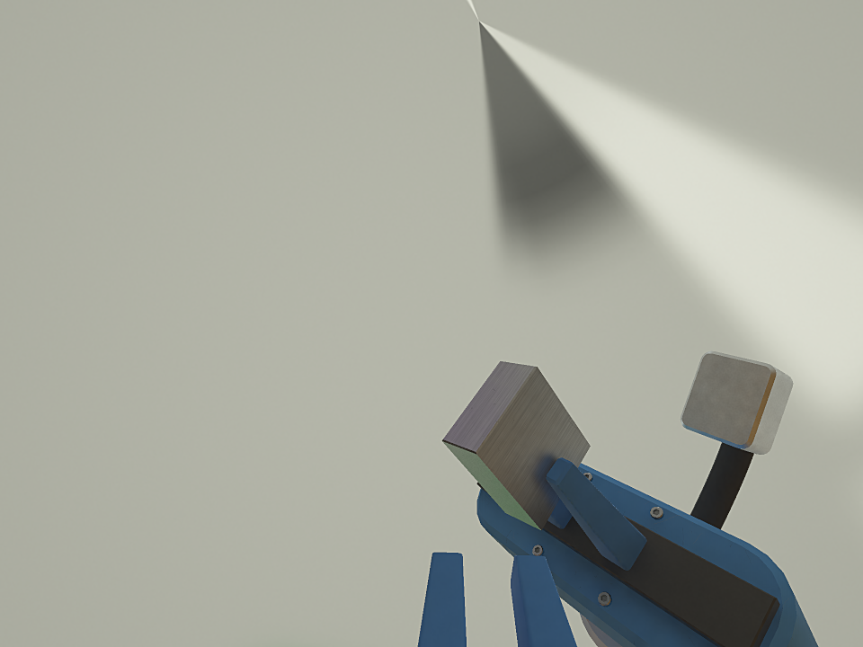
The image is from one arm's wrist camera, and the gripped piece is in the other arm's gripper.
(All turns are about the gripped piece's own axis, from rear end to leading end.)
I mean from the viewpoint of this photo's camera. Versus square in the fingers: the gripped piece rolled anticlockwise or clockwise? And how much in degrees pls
6° anticlockwise
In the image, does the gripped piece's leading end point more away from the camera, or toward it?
Toward
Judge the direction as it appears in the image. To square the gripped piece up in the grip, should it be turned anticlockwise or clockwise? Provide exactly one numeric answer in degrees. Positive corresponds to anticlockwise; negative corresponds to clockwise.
-6
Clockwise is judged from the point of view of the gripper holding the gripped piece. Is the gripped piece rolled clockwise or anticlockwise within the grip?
Clockwise
